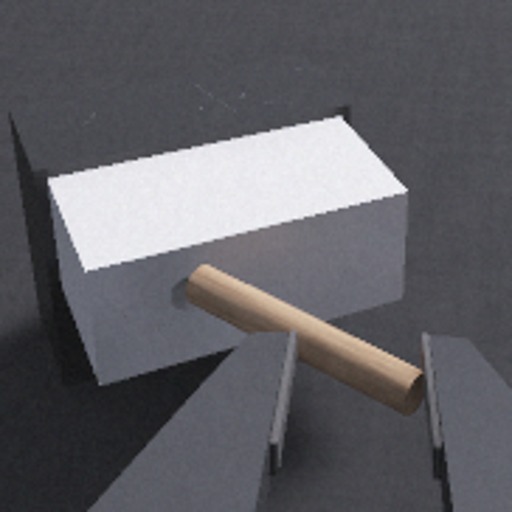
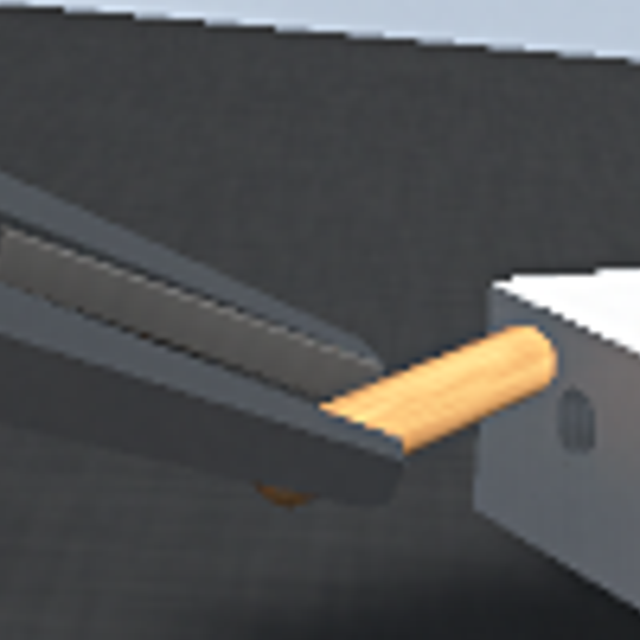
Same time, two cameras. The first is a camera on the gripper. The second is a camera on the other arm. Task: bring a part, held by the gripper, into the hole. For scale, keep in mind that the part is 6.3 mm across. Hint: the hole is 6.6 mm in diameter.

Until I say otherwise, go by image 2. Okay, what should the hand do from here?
Swing the part's back end 9° up in the image and 28° farther from the camera, pivoting on its tip. Shift the part 6.1 mm down in the image and 2.2 mm farther from the camera. Then guide it straight in.
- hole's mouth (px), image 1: [189, 293]
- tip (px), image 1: [199, 284]
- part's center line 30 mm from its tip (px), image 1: [358, 365]
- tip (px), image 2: [523, 361]
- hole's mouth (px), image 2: [576, 423]
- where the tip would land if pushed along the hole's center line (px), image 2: [582, 355]
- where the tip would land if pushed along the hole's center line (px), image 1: [186, 260]
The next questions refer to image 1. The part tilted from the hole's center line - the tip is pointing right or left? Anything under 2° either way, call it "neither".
left
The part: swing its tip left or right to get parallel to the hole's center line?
right
